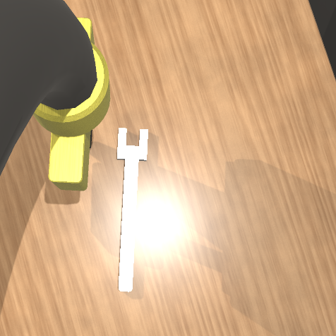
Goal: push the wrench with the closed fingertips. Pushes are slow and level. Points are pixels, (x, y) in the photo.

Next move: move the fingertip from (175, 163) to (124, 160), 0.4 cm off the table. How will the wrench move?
It slides, and turns counterclockwise by about 15° (seen from above).
